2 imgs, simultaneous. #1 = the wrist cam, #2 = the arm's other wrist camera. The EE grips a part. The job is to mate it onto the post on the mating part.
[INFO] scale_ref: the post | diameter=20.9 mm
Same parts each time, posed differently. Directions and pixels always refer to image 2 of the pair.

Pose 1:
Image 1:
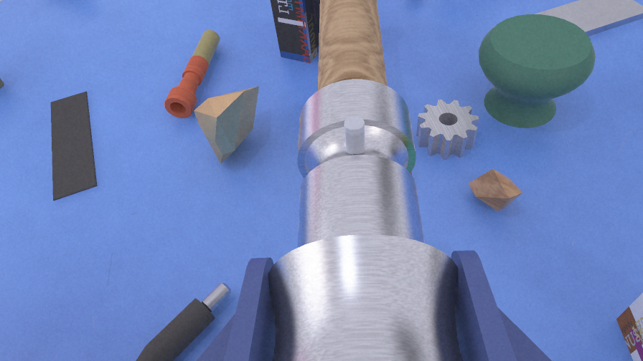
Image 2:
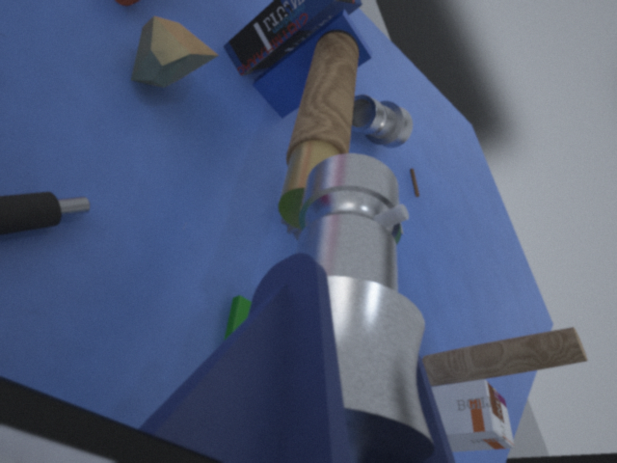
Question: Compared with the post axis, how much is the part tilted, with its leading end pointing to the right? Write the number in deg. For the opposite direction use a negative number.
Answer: 0
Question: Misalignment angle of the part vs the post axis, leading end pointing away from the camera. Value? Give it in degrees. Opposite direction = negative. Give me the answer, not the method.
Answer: 0
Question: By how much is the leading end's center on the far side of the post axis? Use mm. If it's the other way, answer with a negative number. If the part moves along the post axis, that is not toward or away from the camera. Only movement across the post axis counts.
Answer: -12.2
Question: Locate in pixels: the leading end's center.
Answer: [351, 191]

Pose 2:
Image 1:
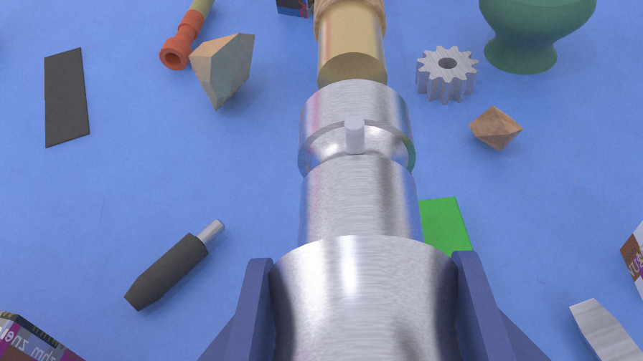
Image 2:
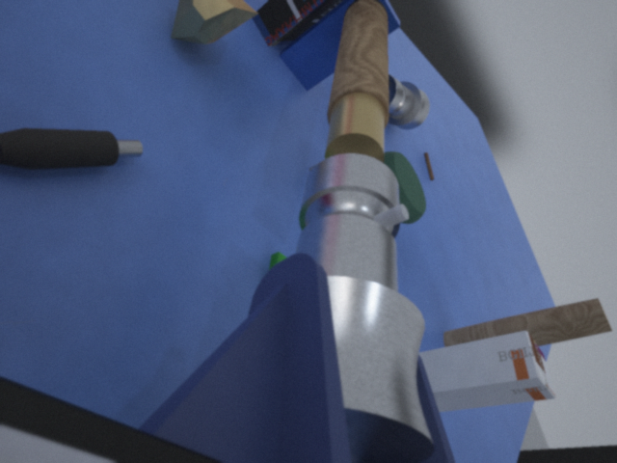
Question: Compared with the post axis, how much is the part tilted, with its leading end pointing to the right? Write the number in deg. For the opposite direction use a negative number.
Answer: 0
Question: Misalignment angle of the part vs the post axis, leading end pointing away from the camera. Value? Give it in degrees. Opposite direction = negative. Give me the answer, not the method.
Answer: 0
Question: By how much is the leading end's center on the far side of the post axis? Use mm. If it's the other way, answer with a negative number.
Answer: 0.0
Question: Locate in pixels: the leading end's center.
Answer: [351, 191]

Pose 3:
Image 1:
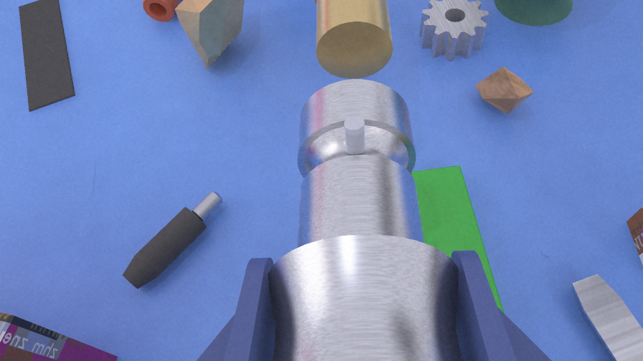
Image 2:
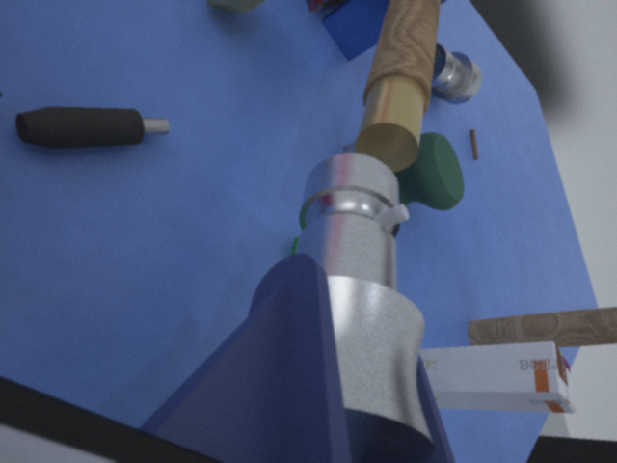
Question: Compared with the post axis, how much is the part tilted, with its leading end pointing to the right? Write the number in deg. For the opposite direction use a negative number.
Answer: -6
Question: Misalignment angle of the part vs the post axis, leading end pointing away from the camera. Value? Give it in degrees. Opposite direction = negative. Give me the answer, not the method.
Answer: 6
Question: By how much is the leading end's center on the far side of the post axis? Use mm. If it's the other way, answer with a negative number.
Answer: 6.0
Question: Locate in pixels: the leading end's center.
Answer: [351, 191]

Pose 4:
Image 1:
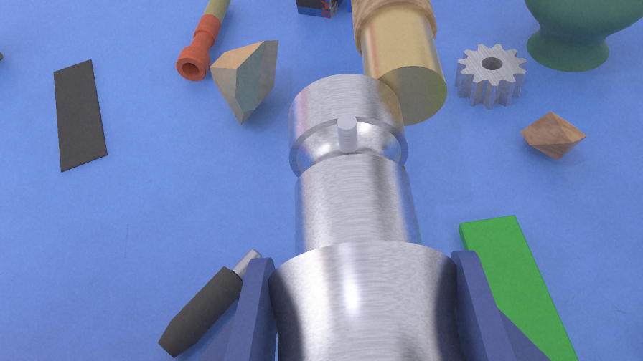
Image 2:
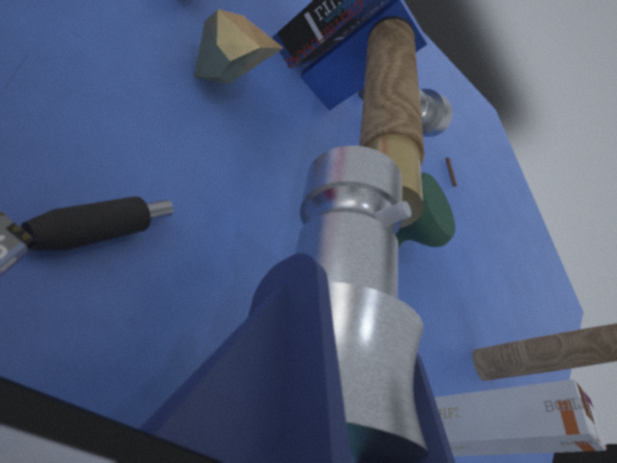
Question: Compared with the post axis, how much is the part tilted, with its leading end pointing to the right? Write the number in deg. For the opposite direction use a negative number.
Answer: 1
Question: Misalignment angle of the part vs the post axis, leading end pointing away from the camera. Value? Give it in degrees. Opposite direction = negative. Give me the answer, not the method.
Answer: -3
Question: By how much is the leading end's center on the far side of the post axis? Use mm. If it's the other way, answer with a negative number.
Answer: -11.8
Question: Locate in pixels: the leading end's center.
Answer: [353, 182]
